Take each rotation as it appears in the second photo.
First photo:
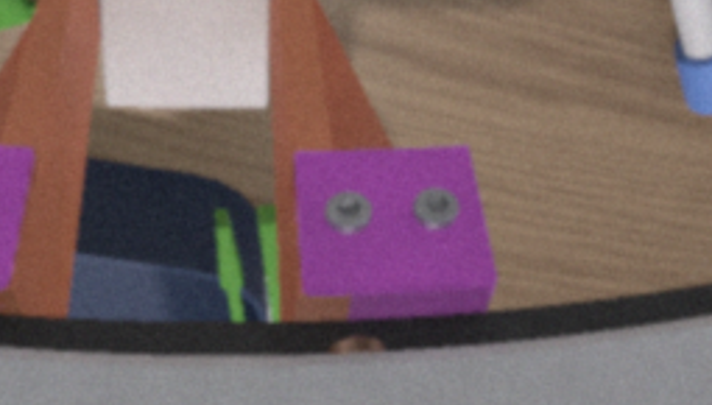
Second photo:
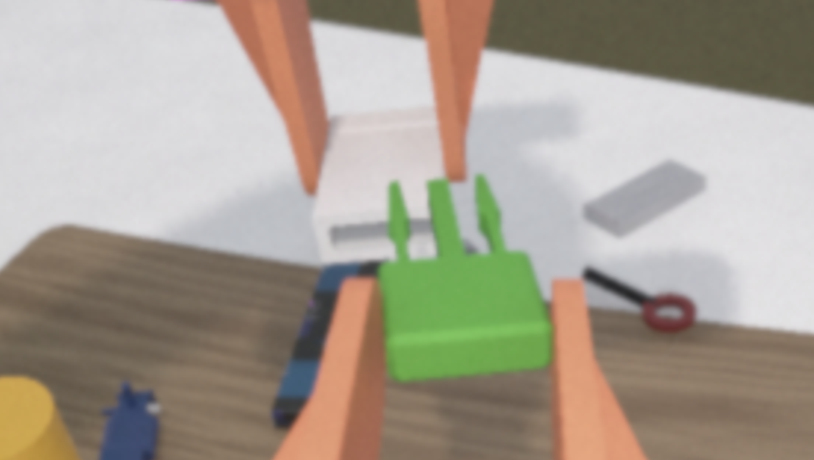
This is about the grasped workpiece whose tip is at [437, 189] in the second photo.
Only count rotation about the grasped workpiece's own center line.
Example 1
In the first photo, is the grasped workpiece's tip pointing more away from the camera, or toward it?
toward
